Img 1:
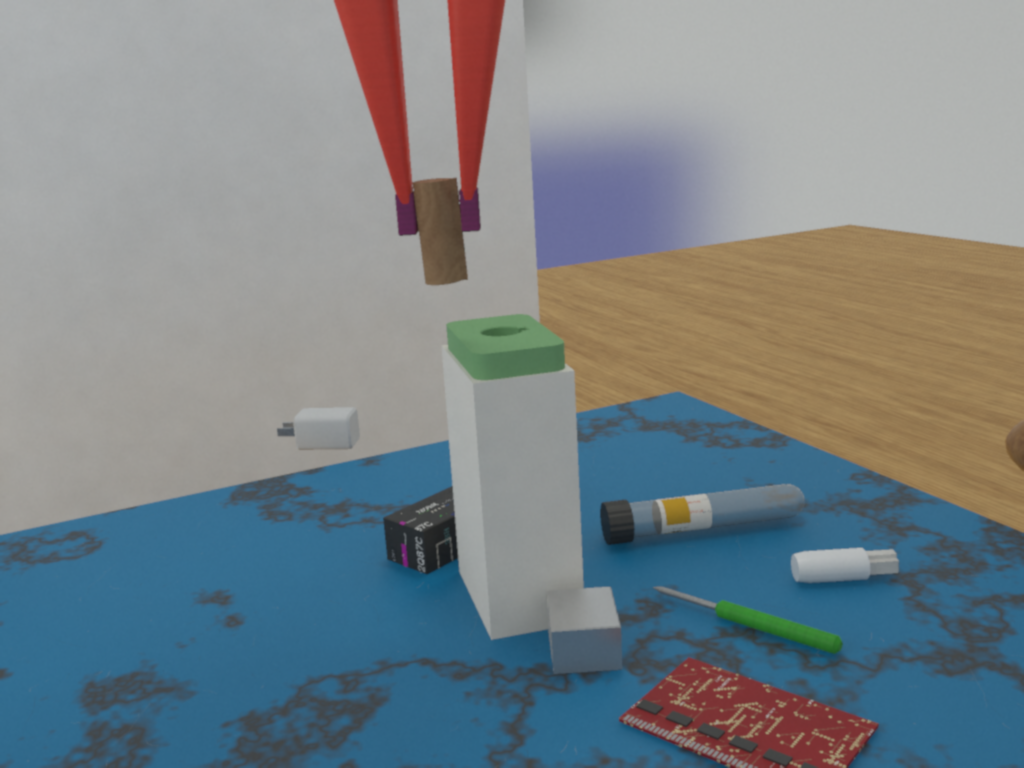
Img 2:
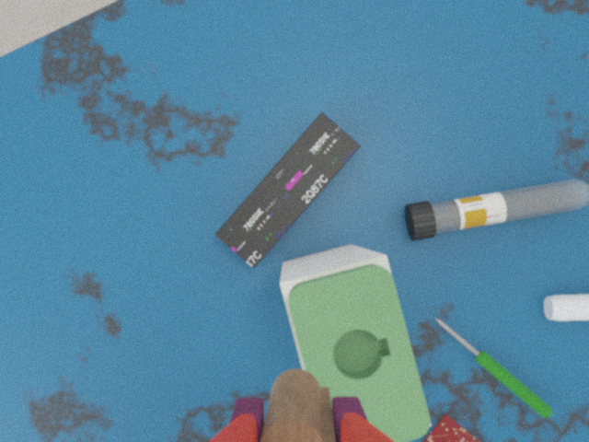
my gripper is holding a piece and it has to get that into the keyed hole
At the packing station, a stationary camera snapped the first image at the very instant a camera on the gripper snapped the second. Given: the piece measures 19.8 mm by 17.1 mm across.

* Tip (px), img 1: (443, 281)
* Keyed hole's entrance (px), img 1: (501, 331)
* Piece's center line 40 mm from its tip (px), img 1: (433, 193)
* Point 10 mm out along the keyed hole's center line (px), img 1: (500, 310)
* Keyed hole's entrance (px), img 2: (358, 354)
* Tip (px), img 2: (296, 393)
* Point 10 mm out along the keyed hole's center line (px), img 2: (361, 361)
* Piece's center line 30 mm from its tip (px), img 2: (293, 428)
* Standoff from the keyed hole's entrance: 26.6 mm
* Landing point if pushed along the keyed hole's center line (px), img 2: (295, 371)
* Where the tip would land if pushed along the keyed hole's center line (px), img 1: (448, 337)

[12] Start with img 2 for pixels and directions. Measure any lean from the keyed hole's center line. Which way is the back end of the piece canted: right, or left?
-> It's canted left.

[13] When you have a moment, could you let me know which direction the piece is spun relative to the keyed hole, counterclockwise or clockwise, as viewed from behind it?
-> Clockwise

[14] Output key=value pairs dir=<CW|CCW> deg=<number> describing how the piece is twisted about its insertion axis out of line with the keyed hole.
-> dir=CW deg=14
